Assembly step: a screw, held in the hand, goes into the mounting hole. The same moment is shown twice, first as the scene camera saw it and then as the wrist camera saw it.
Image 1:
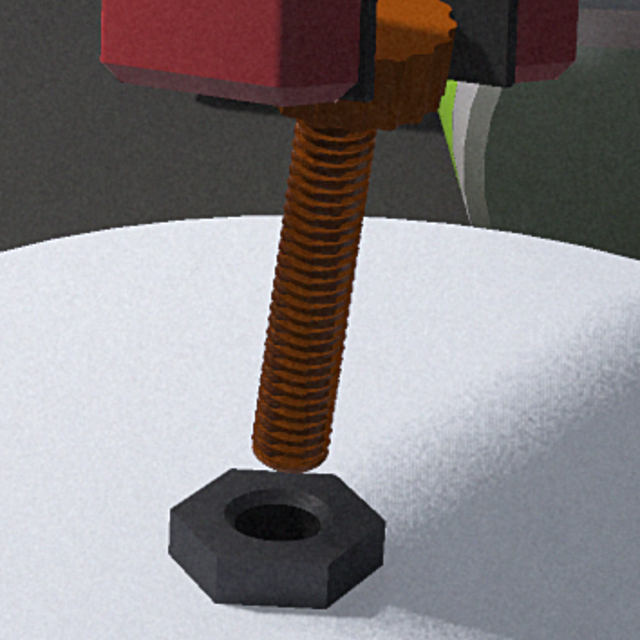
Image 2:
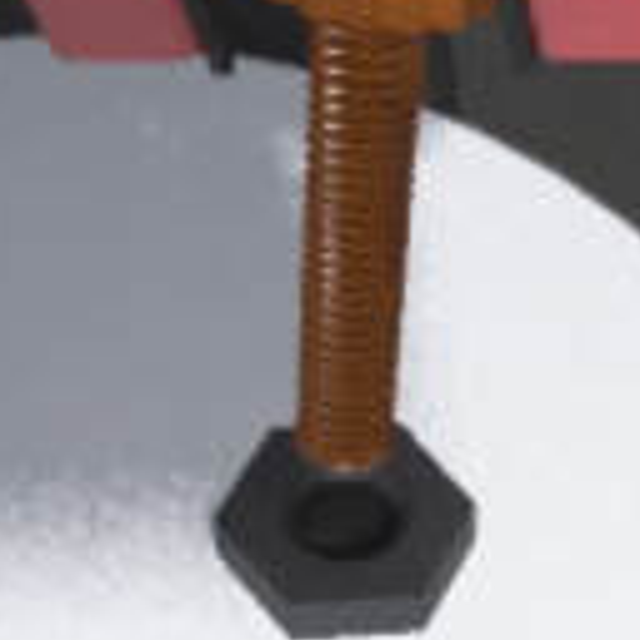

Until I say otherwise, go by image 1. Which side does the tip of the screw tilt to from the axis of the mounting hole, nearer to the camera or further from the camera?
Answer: further

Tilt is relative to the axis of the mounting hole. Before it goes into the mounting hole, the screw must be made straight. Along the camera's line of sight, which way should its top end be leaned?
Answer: Away from the camera

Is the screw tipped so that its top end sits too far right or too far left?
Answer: right

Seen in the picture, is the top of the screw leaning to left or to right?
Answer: right

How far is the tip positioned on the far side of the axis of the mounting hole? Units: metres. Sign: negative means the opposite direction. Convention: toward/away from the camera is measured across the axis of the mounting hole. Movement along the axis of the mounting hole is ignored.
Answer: -0.001

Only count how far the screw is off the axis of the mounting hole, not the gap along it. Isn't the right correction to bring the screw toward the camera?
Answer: No
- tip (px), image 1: [289, 451]
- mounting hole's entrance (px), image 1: [278, 514]
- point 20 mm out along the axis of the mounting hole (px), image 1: [291, 277]
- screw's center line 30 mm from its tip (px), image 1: [338, 112]
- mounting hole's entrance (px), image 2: [345, 510]
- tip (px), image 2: [344, 441]
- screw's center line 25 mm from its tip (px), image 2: [365, 86]
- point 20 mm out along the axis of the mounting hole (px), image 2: [329, 288]
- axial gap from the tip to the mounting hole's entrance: 0.006 m
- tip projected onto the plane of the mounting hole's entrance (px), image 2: [348, 500]
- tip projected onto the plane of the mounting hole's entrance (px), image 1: [285, 519]
